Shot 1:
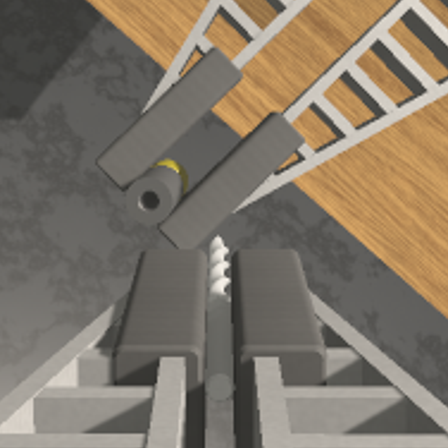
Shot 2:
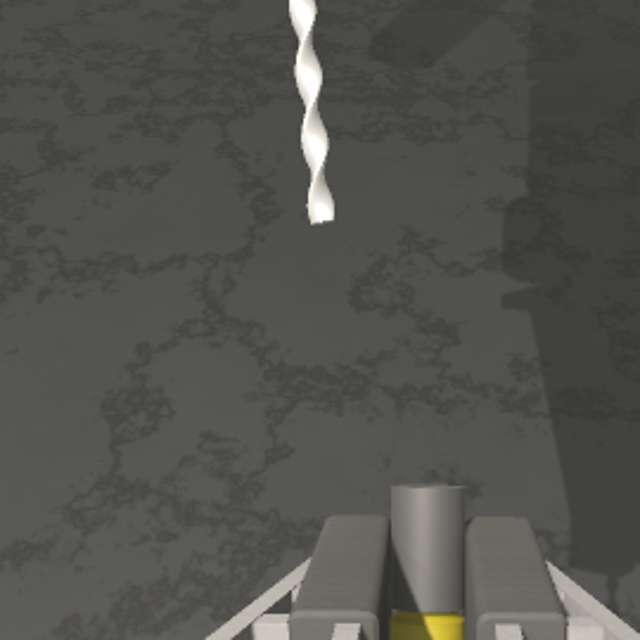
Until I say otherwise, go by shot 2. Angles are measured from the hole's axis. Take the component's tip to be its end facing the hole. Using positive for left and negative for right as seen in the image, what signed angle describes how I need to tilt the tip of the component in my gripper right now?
6°
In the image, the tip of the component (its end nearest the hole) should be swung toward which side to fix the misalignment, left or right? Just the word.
left
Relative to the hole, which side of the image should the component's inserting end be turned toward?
Left
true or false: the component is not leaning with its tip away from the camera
false
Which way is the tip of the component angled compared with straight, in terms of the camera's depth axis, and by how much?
Away from the camera, 3°
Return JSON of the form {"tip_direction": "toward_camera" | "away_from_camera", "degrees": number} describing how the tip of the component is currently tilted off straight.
{"tip_direction": "away_from_camera", "degrees": 3}
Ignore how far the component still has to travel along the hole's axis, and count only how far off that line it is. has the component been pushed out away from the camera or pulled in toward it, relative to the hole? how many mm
pulled in toward the camera, 12.0 mm
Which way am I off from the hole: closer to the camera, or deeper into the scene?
Closer to the camera.
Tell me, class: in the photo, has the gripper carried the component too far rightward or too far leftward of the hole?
It has carried it too far leftward.
